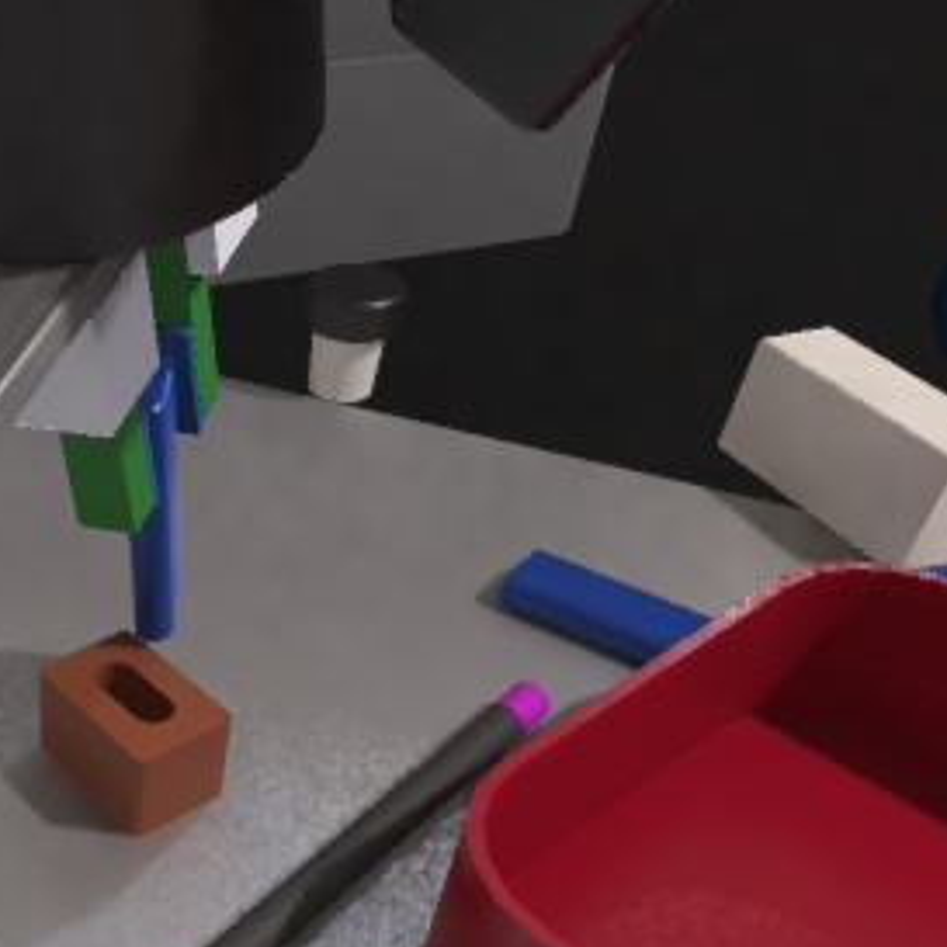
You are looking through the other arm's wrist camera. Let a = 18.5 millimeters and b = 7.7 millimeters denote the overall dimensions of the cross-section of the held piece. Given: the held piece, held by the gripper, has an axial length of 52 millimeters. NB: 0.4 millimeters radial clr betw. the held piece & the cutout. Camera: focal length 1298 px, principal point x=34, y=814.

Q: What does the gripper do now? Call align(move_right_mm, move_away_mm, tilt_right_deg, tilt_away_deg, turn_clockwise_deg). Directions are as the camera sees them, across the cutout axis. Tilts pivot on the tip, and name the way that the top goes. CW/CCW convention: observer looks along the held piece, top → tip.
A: align(-3.4, -22.3, 5, 6, -45)

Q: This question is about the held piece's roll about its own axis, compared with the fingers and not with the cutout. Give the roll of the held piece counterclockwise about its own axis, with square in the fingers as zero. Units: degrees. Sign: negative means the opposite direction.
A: 16
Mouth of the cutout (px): x=134, y=692
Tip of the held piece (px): x=157, y=612
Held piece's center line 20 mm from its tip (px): x=154, y=530
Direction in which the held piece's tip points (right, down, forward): [0.11, 0.63, 0.77]
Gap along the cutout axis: 2.2 mm
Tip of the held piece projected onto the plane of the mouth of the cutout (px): x=157, y=621
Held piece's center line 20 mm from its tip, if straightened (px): x=164, y=524
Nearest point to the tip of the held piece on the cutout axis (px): x=134, y=683
